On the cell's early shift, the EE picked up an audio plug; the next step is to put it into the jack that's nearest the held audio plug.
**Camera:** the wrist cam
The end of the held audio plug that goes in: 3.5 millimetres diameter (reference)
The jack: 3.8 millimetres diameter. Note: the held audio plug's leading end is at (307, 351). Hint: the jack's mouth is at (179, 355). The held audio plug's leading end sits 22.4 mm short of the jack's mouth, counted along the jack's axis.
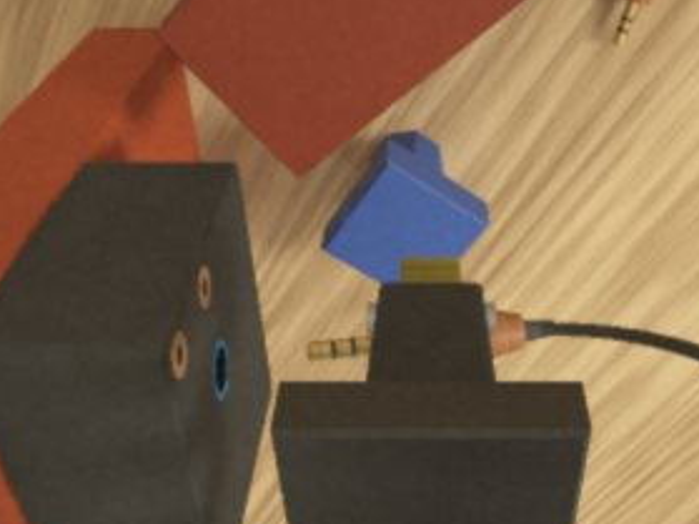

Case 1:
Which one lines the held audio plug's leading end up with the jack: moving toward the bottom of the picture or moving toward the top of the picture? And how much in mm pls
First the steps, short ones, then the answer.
Tip at (307, 351), jack at (179, 355)
Gap along the axis ≈ 22.4 mm
Pushed straight in, it lands at (180, 351)
Its miss has a component of 3.1 px toward the top of the picture
Scale that way ≈ 5.67 px/mm
Offset = 3.1 / 5.67 = 0.5 mm
Final answer: 0.5 mm down
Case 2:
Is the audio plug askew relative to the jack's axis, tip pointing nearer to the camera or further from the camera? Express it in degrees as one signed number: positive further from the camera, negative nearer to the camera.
-7
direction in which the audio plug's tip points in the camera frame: [-0.99, 0.10, -0.12]
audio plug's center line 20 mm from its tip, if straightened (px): (420, 351)
